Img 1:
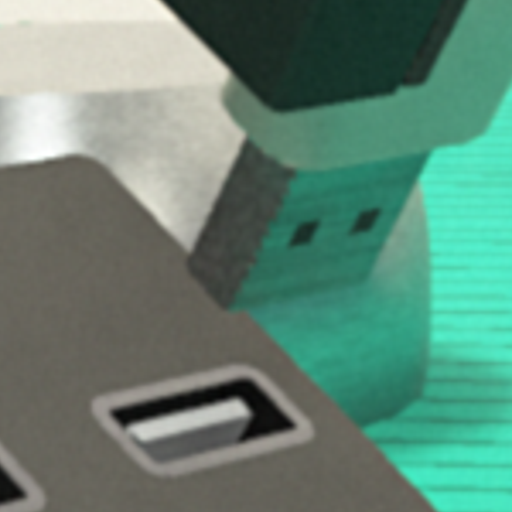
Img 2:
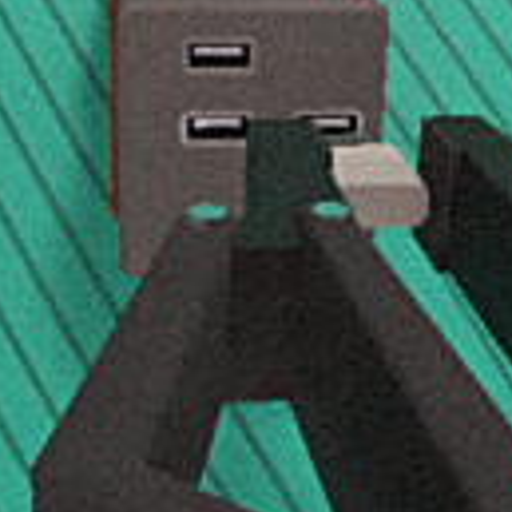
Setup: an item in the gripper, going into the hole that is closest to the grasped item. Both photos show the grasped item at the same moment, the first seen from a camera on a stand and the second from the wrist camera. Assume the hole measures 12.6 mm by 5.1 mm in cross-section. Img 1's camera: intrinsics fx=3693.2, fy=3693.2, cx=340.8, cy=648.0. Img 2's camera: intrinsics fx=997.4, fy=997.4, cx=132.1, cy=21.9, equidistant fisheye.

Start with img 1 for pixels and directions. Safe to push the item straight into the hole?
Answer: Yes. It's lined up and straight, so slide it straight in.

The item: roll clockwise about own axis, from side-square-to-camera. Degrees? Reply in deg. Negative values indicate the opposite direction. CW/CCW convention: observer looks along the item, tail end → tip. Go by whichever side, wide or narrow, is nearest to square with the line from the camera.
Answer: 33
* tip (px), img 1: (274, 277)
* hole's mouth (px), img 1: (204, 419)
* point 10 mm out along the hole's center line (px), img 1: (265, 295)
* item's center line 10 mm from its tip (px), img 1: (339, 145)
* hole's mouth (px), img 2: (327, 127)
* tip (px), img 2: (337, 144)
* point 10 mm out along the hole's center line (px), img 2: (336, 142)
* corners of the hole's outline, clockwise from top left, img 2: (297, 115), (357, 114), (356, 138), (296, 139)
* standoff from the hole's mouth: 0.0114 m
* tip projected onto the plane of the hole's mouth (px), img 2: (327, 127)
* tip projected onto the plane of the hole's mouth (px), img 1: (204, 419)

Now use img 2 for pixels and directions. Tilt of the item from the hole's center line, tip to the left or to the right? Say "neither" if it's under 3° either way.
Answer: neither
